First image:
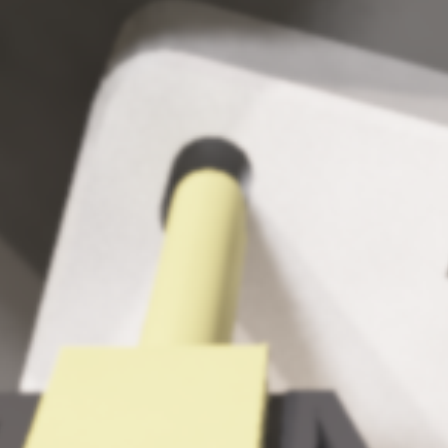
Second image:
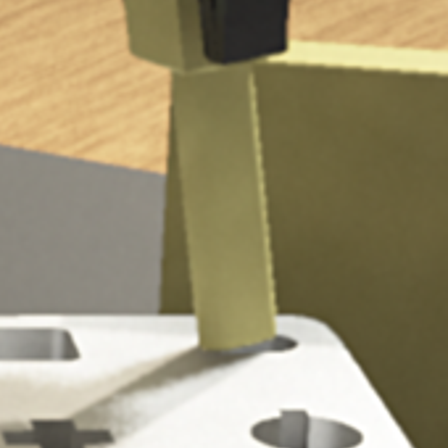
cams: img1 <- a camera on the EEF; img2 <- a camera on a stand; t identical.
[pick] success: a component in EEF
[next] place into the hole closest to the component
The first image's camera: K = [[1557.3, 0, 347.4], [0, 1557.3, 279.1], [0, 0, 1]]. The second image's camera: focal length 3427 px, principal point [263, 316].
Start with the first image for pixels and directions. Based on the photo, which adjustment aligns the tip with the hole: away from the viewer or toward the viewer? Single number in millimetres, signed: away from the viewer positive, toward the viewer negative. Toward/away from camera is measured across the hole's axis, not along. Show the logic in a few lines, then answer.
The first image: tip at [211, 221], hole at [206, 195]
The second image: tip at [237, 339], hole at [252, 343]
Let g be the gap along the axis, d the offset away from the first image's camera, and s the offset to the right in the first image
s ≈ 0.7 mm
In the first image it looks 3.3 mm out along the axis: 0.28 g + 0.96 d - 0.01 s = 3.3
In the second image it looks 0.4 mm out along the axis: 0.95 g - 0.14 d - 0.28 s = 0.4
Solving: g = 1.1 mm, d = 3.1 mm
=> -3.1

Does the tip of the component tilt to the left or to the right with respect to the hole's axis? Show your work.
Tip at [211, 221]
50 mm back along its center line: [170, 430]
If it were straight, that would be at [207, 371]
The difference has a component of 35.1 px to the left
At about 10.17 px/mm, that's 35.1 / 10.17 = 3.5 mm
Its back end leans asin(3.5 / 50) = 4° that way, so its tip points to the right
=> right

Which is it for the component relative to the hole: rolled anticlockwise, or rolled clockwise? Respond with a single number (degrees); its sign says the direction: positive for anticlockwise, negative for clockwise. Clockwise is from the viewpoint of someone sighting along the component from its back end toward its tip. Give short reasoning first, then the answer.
Across its tip, its midline runs from [176, 221] to [246, 221]
Matched to the hole, that would run from [177, 211] to [244, 230]
So it's rolled about 18° anticlockwise
=> 18

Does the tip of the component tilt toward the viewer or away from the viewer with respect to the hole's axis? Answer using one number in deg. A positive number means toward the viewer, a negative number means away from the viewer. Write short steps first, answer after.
If it were straight, the component would be seen about 17° from end-on
It's seen about 25° from end-on
Its back end leans 25 - 17 = 8° away from the viewer, so its tip points toward the viewer
=> 8

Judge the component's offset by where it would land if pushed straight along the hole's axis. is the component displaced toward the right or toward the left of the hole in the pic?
toward the right

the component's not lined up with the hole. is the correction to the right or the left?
to the left
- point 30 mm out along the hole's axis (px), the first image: [203, 271]
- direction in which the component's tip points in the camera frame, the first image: [0.00, -0.45, 0.89]
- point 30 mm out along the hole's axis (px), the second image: [262, 174]
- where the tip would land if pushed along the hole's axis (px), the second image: [237, 345]
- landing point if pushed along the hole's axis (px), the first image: [211, 218]
